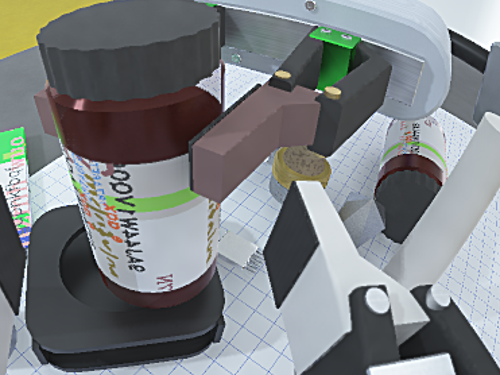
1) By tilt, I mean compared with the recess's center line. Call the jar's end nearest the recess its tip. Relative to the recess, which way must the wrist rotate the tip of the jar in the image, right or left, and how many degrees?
Left, 4 degrees
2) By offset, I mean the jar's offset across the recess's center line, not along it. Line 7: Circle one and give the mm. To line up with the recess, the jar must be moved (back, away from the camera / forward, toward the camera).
Back, away from the camera, 8.6 mm
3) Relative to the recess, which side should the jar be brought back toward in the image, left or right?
Left
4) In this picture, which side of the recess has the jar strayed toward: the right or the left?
It has strayed toward the right.
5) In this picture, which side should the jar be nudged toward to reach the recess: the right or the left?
It should be nudged toward the left.
